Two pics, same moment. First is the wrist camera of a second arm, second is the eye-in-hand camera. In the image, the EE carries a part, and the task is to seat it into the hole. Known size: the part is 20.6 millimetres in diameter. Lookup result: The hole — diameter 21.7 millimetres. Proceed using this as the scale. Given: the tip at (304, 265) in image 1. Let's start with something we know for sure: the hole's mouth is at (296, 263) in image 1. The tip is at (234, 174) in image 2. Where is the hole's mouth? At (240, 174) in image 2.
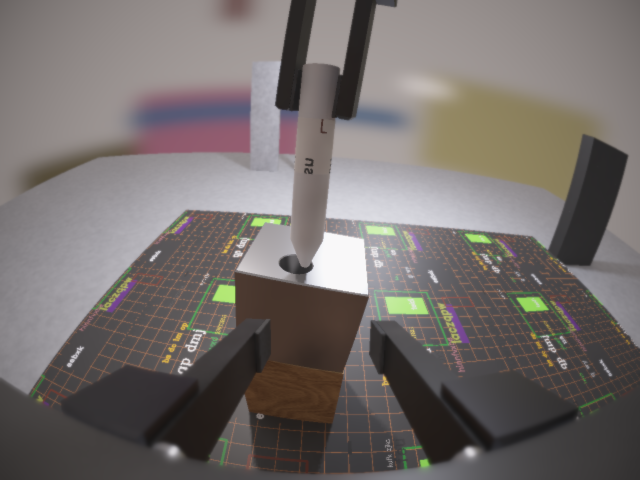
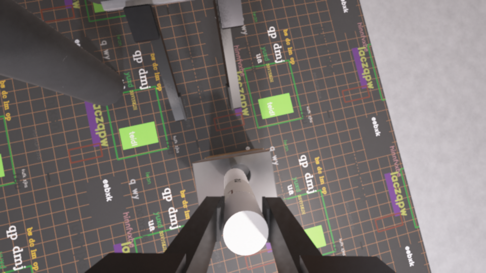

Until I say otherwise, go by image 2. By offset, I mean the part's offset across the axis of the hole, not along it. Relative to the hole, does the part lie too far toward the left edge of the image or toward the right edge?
It lies too far toward the left edge.
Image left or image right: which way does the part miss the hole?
Image left
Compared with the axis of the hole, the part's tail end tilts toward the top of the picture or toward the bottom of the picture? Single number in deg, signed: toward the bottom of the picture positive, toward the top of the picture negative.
5.1
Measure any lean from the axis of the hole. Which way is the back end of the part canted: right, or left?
It's canted right.
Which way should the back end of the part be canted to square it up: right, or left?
It should be canted left.
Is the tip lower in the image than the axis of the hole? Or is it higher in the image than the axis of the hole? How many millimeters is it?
0 mm
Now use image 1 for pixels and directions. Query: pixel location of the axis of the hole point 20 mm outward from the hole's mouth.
(299, 236)
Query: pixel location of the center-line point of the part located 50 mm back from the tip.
(310, 188)
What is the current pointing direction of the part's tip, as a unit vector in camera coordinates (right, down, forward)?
[-0.09, 0.92, 0.38]
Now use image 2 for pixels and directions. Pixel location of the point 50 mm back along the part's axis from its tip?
(237, 188)
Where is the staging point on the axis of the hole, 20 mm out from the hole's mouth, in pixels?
(239, 177)
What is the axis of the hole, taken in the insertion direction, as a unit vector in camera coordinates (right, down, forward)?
[0.00, 0.05, 1.00]
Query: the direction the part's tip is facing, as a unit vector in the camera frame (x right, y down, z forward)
[-0.09, -0.04, 1.00]
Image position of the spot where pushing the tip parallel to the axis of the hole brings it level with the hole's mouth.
(234, 174)
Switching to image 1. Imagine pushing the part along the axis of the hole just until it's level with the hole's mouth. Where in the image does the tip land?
(304, 266)
